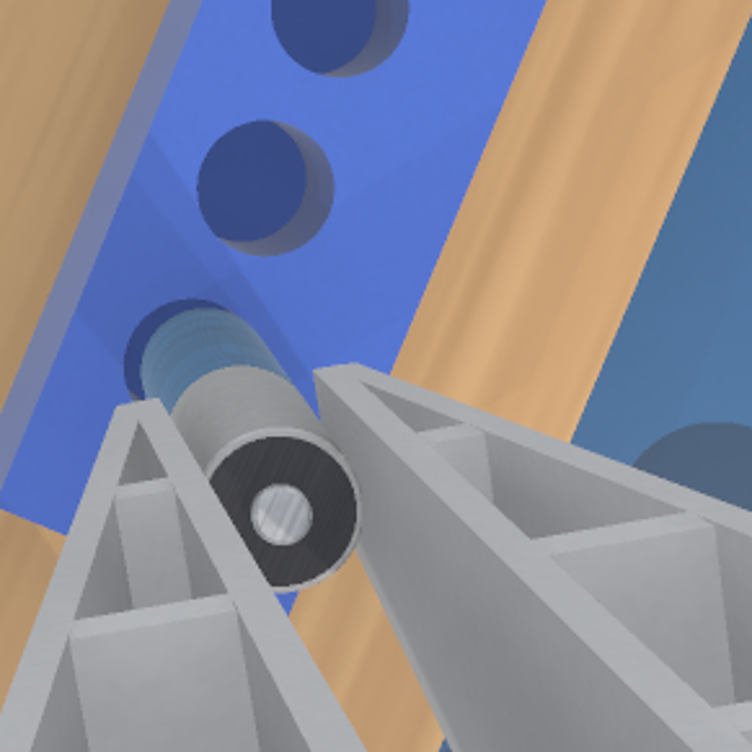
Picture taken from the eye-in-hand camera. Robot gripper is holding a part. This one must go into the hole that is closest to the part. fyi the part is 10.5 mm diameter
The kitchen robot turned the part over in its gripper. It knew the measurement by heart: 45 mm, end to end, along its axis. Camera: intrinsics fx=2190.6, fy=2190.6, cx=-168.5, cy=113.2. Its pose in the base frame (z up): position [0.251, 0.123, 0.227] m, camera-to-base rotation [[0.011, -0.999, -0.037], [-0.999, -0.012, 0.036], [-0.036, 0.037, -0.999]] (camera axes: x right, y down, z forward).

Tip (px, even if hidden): (205, 370)
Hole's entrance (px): (191, 366)
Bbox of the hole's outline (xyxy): [123, 298, 260, 434]
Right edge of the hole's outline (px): (260, 366)
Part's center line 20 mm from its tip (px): (234, 425)
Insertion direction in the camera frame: [0.04, -0.04, 1.00]
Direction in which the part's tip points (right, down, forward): [0.06, -0.08, 0.99]
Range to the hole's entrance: 18.5 cm
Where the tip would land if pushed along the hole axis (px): (201, 366)
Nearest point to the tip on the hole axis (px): (195, 370)
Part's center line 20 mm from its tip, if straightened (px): (241, 412)
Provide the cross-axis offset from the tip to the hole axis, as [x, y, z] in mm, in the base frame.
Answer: [0.0, 0.8, 0.0]
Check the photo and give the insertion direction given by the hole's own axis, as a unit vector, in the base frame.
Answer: [0.00, 0.00, -1.00]
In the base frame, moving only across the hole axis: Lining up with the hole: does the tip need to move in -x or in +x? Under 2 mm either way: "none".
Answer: none
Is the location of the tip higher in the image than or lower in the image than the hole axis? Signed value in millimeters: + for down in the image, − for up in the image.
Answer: 0.0
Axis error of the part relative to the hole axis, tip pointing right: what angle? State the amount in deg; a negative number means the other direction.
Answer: 2
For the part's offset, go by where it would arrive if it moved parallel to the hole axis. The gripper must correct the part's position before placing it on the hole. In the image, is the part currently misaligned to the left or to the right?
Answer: To the right
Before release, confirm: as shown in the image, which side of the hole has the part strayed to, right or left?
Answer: Right
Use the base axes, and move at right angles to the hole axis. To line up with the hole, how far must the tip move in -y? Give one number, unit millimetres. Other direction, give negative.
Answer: -0.8
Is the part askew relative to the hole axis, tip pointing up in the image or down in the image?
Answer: Up
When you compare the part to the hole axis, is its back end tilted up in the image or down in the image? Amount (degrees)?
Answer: 3 deg down
